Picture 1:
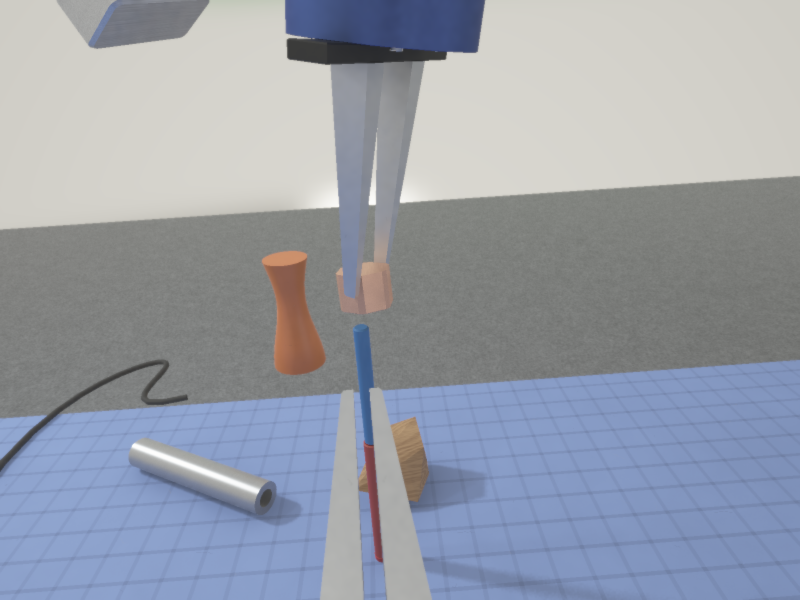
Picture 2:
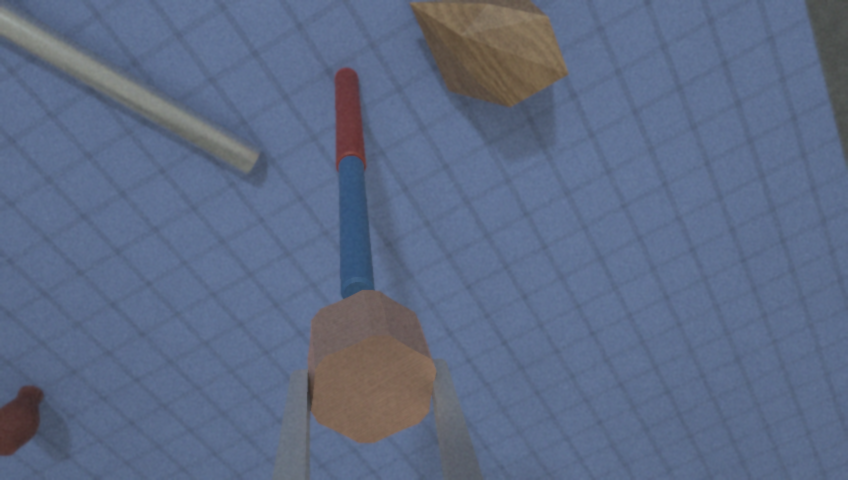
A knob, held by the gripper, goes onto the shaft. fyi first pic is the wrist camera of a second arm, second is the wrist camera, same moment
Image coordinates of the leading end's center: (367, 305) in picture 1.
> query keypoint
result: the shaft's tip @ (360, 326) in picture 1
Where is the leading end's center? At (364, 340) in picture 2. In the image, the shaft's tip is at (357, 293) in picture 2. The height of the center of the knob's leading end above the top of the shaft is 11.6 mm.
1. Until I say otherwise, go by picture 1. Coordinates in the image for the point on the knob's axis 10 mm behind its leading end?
(364, 285)
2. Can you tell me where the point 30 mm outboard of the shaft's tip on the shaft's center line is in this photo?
(355, 268)
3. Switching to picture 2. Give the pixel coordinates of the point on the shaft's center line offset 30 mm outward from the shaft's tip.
(362, 383)
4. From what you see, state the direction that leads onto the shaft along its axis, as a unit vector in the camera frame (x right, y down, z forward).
[-0.11, -0.51, 0.86]
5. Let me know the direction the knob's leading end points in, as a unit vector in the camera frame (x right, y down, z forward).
[-0.18, -0.42, 0.89]
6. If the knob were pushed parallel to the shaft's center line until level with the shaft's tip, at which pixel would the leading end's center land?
(362, 309)
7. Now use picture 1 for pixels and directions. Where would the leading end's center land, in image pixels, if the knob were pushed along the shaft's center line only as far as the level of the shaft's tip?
(369, 327)
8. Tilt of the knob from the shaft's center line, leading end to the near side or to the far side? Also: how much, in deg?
near side, 6°
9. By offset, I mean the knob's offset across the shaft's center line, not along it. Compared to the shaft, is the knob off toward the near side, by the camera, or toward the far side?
Toward the near side, 1.7 mm.
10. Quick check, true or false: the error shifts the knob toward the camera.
True
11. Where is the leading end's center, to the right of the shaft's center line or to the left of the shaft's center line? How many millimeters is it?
right, 4.1 mm
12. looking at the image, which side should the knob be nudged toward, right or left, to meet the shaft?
left
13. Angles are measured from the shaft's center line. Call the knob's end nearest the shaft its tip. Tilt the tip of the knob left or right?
Left
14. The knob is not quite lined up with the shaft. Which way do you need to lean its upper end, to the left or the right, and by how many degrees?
To the right, 2°
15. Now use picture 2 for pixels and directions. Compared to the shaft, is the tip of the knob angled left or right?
Left.
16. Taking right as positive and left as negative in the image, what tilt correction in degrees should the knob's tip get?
4°
